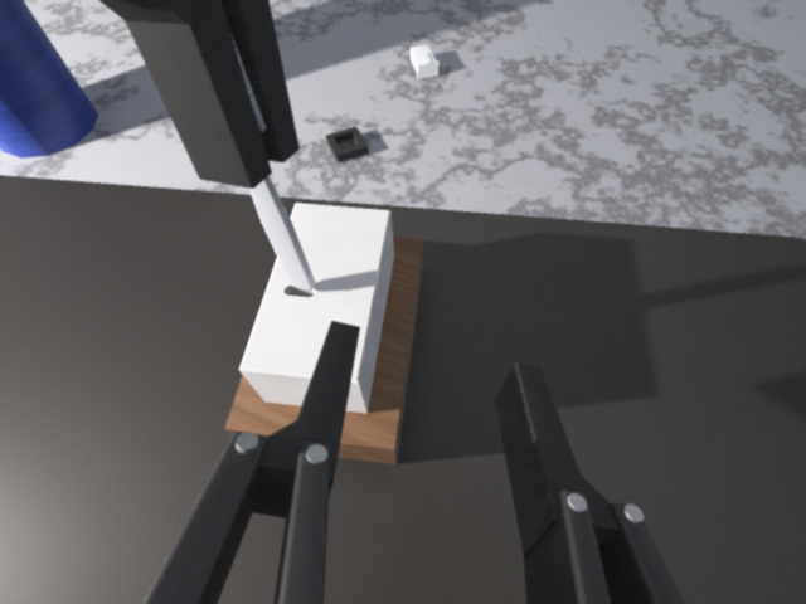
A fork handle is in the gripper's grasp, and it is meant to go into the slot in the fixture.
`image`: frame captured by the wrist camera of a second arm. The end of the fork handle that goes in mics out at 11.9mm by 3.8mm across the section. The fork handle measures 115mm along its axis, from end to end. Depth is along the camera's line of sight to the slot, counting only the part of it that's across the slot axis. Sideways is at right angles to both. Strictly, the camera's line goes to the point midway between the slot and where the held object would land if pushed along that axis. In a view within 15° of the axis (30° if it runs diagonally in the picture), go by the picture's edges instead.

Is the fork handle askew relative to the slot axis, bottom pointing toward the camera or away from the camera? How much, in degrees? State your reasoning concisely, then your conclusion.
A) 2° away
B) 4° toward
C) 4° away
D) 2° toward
If it were straight, the fork handle would be seen about 36° from end-on
It's seen about 40° from end-on
Its tail end leans 40 - 36 = 4° away from the camera, so its bottom points toward the camera
Final answer: B
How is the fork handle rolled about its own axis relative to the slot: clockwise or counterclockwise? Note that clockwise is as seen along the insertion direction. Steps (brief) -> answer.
Across its bottom, its midline runs from (297, 285) to (312, 289)
Matched to the slot, that would run from (296, 286) to (313, 287)
So it's rolled about 11° clockwise
Final answer: Clockwise
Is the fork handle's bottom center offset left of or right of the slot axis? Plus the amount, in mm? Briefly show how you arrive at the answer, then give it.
Bottom at (304, 287), slot at (299, 291)
Gap along the axis ≈ 1.9 mm
Pushed straight in, it lands at (305, 289)
Its miss has a component of 6.3 px right
Scale that way ≈ 2.42 px/mm
Offset = 6.3 / 2.42 = 2.6 mm
Final answer: 2.6 mm right
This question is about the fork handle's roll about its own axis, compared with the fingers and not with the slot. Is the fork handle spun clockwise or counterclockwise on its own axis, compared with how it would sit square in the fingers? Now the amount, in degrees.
3° counterclockwise
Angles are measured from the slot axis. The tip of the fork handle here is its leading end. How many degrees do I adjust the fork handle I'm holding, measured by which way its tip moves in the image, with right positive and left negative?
-2°
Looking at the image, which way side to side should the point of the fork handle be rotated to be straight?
Left
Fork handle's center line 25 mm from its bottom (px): (287, 247)
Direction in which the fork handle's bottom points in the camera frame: [0.07, 0.56, 0.82]
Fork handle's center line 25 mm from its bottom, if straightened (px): (291, 250)
